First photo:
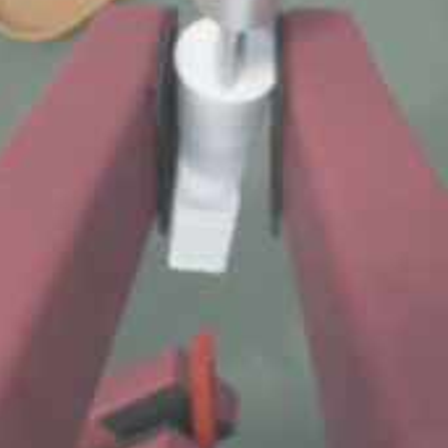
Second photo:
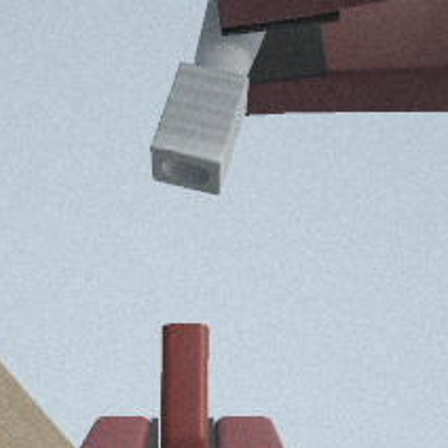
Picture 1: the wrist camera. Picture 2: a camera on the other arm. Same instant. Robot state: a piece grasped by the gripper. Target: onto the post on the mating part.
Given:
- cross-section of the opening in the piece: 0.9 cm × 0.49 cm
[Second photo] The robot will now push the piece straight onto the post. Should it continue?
Not yet. Tilt the piece's tail end 16° to the left and 6° nearer to the camera, pivoting on its leading end. Then guide it straight on.
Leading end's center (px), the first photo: [199, 235]
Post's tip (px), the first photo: [203, 347]
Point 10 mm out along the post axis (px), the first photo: [202, 312]
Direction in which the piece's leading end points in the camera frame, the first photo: [-0.11, 0.58, 0.80]
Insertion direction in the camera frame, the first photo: [-0.01, 0.78, 0.62]
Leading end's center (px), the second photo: [185, 172]
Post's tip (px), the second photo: [185, 328]
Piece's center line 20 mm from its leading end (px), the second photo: [214, 84]
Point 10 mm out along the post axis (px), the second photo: [185, 274]
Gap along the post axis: 29.6 mm
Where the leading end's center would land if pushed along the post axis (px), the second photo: [184, 327]
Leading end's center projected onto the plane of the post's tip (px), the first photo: [202, 346]
